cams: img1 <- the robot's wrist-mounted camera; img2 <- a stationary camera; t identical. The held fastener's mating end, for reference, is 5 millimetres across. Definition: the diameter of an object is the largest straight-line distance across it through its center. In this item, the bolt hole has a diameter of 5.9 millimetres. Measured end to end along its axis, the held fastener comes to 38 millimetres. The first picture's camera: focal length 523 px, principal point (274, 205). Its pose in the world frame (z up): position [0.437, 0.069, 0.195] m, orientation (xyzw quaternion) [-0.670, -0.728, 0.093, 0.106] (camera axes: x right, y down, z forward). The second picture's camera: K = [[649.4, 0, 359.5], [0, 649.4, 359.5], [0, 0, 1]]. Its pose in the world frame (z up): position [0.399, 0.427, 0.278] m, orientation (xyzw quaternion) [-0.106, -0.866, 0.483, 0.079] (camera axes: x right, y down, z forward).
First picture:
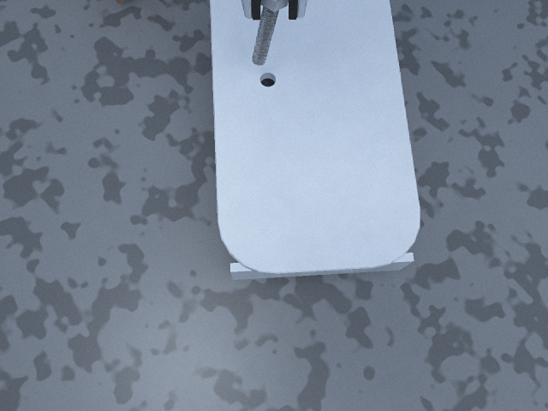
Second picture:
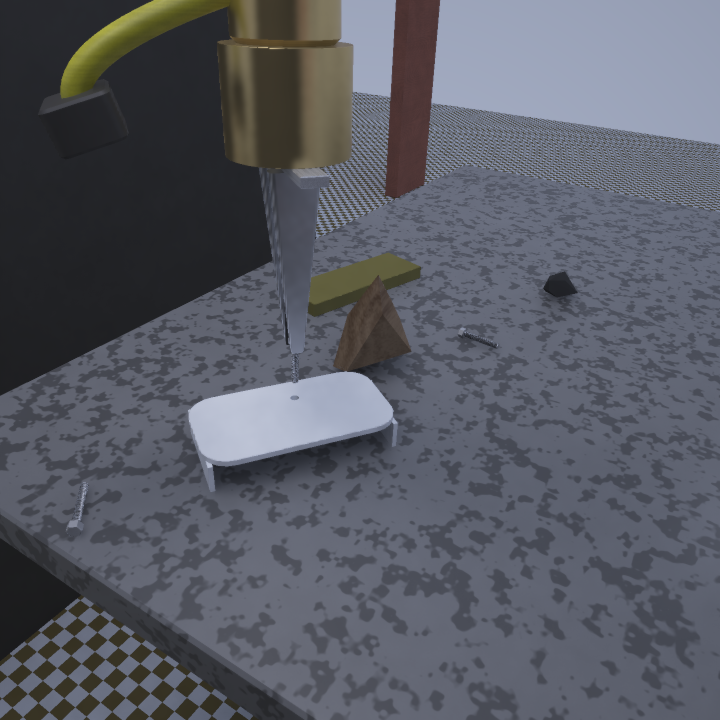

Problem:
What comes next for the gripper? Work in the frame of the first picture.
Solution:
Tilt the held fastener's top 7.2° left, pivoting on its leading end. Shift the held fastener 3.4 mm right and 1.2 mm closer to the camera. Then push it straight in.
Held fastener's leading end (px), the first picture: (258, 60)
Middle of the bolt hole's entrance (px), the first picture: (267, 79)
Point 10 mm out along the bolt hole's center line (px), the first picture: (268, 65)
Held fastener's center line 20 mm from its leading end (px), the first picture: (266, 25)
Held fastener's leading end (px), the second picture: (294, 381)
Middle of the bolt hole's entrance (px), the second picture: (294, 397)
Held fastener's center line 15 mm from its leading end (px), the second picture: (295, 364)
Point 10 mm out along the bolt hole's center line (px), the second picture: (294, 385)
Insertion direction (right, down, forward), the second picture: [-0.03, 0.85, 0.52]
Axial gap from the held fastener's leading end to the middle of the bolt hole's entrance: 11.1 mm
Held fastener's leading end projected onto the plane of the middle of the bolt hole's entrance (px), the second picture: (295, 394)
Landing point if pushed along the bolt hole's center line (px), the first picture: (258, 76)
